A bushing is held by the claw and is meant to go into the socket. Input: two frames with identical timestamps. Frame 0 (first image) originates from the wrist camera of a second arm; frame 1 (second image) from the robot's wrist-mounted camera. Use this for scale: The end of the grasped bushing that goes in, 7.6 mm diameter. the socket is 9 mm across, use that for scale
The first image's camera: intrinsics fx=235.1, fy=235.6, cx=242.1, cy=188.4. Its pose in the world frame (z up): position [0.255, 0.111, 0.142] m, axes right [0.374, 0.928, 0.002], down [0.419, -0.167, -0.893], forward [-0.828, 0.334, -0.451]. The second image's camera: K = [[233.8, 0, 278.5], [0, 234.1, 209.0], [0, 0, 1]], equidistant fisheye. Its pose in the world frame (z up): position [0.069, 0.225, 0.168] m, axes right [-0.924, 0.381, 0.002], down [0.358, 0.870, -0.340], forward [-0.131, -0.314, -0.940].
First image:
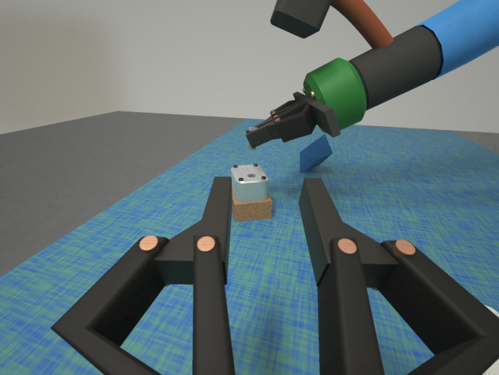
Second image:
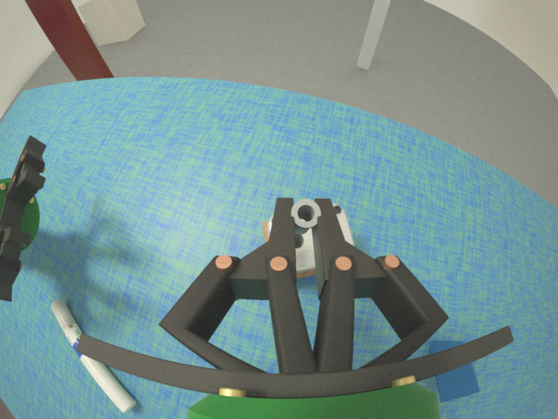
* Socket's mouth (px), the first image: [251, 175]
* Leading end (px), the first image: [252, 148]
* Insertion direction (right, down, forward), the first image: [0.00, 0.89, 0.45]
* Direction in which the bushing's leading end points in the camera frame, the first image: [-0.06, 0.89, 0.44]
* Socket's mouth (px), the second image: [295, 240]
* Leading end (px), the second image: [300, 225]
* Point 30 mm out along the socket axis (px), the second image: [300, 225]
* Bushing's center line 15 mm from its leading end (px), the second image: [304, 216]
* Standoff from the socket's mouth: 29.1 mm
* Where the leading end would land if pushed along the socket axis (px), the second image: [295, 240]
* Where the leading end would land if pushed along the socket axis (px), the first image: [251, 175]

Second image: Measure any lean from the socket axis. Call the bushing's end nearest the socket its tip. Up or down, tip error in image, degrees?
Up 3°

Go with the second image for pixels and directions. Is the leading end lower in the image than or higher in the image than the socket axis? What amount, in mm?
0.0 mm

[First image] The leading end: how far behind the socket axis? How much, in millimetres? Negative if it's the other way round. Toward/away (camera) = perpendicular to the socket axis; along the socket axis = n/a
-0.1
